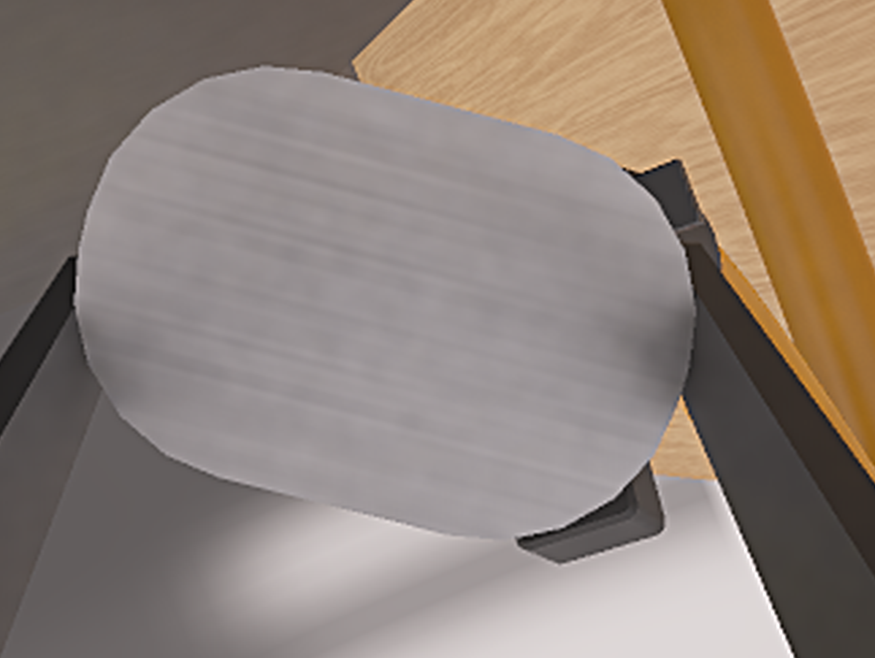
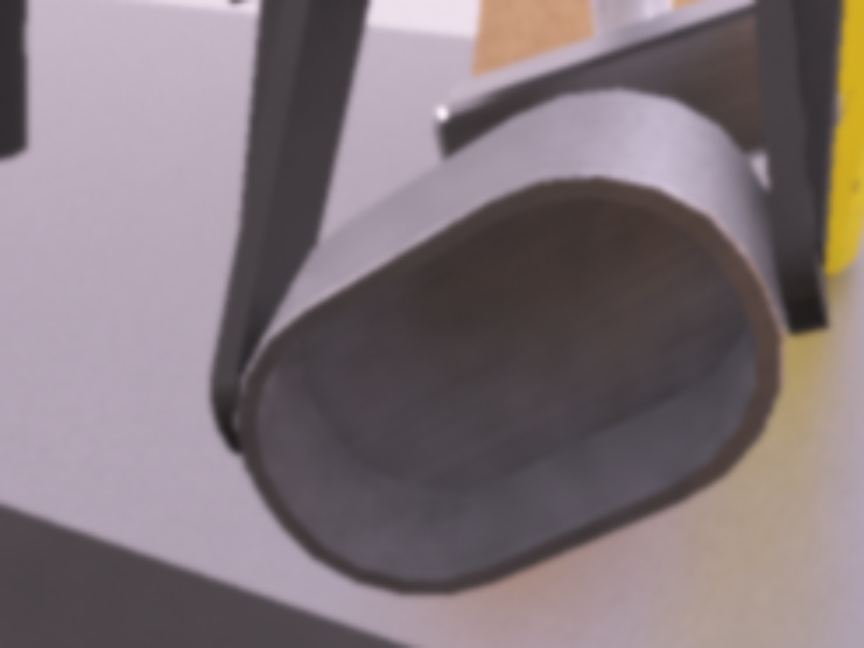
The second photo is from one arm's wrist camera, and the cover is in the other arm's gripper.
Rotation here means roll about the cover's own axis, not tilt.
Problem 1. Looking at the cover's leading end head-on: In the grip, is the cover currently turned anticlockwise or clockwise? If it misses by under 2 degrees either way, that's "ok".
anticlockwise
